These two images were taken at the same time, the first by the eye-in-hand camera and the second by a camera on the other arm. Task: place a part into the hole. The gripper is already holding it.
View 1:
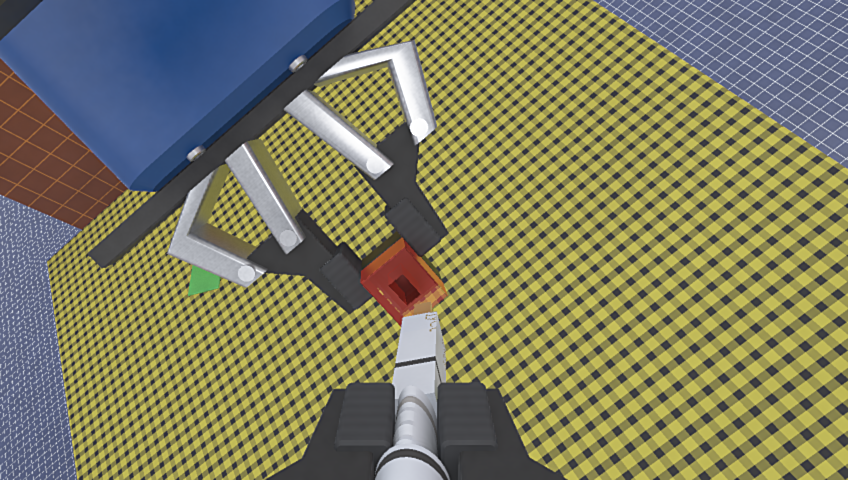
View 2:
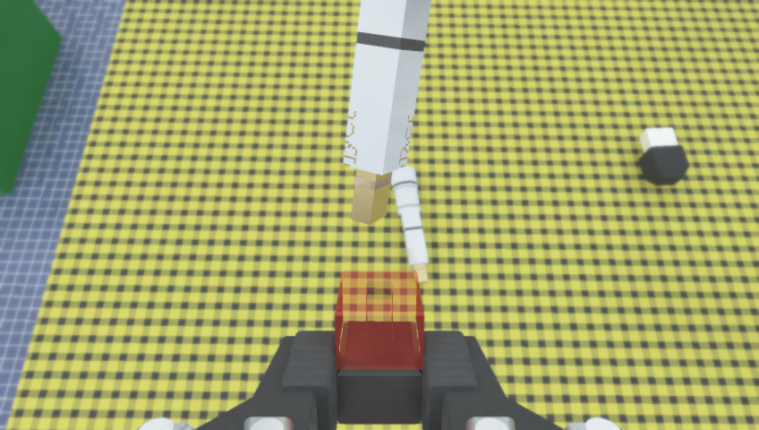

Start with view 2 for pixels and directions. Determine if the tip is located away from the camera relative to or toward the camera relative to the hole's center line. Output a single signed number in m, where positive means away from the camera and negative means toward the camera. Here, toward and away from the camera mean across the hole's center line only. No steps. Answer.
+0.004

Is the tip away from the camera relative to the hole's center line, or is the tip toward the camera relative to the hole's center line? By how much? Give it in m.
Away, 0.004 m

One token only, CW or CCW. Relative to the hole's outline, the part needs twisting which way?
CCW
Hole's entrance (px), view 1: (404, 290)
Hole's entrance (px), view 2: (379, 289)

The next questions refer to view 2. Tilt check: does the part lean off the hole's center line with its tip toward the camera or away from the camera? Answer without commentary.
Away

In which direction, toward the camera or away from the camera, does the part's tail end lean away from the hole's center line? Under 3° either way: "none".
none
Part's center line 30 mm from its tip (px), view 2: (390, 51)
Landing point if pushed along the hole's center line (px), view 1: (421, 297)
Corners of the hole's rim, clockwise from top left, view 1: (388, 285), (402, 273), (420, 294), (406, 305)
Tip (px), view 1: (425, 314)
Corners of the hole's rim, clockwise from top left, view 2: (366, 280), (392, 280), (393, 299), (365, 299)

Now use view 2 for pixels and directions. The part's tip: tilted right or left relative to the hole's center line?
Left

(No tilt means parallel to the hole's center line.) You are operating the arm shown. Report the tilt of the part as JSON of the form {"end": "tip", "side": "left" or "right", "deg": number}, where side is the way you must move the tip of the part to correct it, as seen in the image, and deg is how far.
{"end": "tip", "side": "right", "deg": 7}
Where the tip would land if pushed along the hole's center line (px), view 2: (369, 279)

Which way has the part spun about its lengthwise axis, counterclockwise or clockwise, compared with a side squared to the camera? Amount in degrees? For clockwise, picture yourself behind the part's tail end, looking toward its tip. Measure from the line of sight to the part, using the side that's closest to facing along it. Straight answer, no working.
Clockwise, 26°
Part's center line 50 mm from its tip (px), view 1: (416, 447)
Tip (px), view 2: (368, 217)
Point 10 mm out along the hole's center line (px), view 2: (379, 239)
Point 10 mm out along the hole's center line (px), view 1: (407, 303)
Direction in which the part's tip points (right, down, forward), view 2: [-0.13, 0.93, 0.34]

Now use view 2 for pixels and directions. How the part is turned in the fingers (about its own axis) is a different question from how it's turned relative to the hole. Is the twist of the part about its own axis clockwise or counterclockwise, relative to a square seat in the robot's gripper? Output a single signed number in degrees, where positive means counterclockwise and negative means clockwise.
+13
